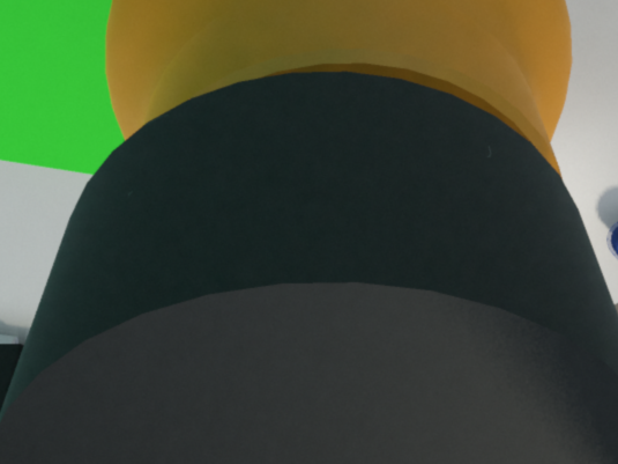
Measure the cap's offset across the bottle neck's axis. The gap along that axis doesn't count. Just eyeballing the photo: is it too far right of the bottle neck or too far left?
It's too far left.
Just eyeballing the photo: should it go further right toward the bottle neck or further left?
It should go further right.
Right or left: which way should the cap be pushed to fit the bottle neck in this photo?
It should be pushed to the right.
